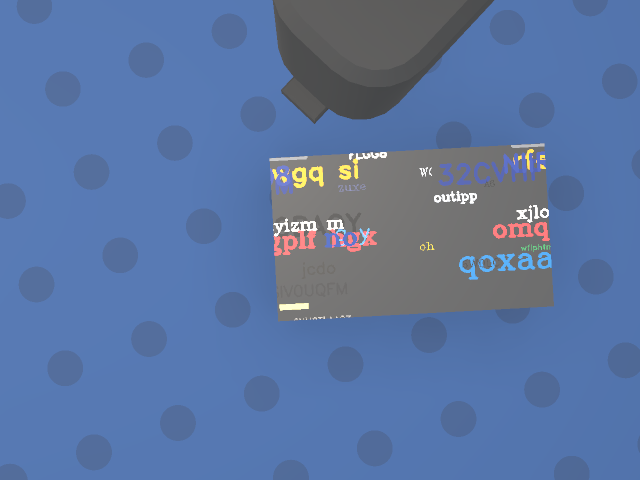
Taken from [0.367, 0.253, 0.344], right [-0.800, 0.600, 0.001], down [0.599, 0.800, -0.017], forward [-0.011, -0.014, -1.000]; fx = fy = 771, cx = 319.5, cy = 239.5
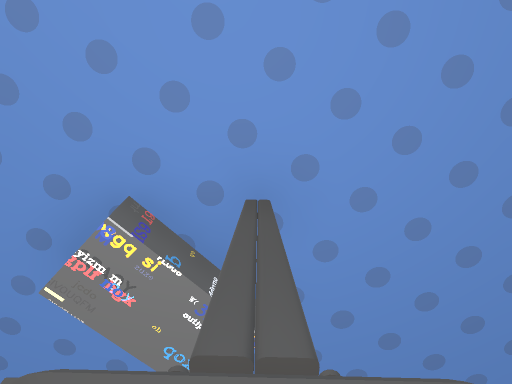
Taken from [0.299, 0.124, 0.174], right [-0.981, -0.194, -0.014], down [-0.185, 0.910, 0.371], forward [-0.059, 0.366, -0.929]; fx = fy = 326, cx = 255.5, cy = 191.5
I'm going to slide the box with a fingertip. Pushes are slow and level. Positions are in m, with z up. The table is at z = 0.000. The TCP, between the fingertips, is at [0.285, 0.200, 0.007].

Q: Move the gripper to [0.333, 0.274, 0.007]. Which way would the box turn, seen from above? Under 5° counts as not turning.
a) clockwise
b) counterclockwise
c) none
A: c

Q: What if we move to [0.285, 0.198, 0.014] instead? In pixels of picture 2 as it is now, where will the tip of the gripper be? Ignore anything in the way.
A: [258, 210]

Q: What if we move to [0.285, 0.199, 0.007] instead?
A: [257, 208]

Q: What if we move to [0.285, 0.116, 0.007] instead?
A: [293, 49]
